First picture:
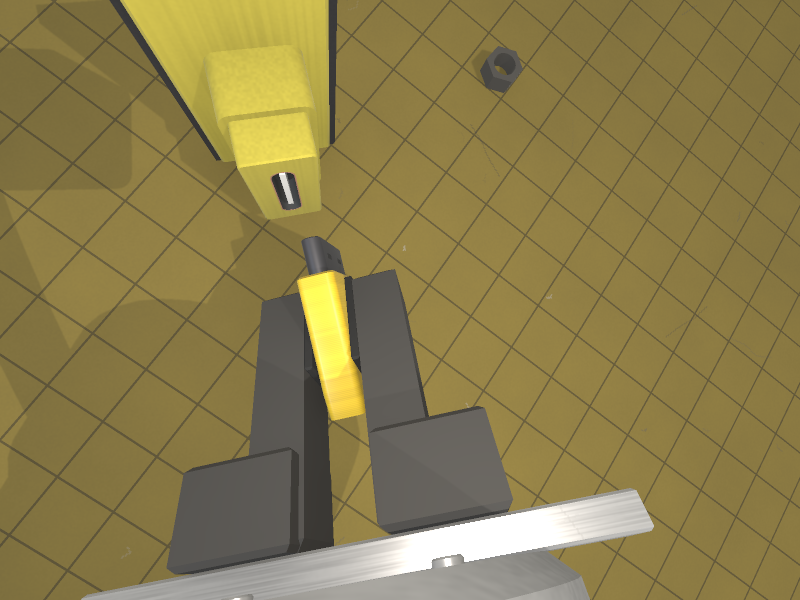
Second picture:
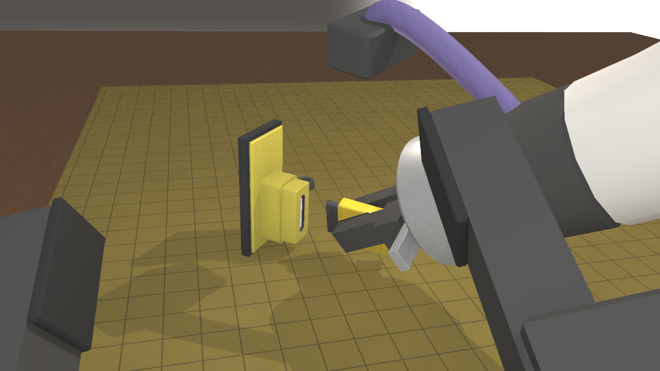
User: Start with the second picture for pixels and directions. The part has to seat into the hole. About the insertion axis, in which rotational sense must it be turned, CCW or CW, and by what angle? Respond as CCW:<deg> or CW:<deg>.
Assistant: CW:14
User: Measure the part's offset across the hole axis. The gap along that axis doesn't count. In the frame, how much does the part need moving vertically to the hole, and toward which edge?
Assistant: 2.7 mm, toward the bottom edge
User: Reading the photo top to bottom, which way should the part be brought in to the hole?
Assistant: Toward the bottom
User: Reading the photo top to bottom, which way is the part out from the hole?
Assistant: Toward the top
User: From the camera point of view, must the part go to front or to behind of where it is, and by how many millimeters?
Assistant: To front, 5.2 mm
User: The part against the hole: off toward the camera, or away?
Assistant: away
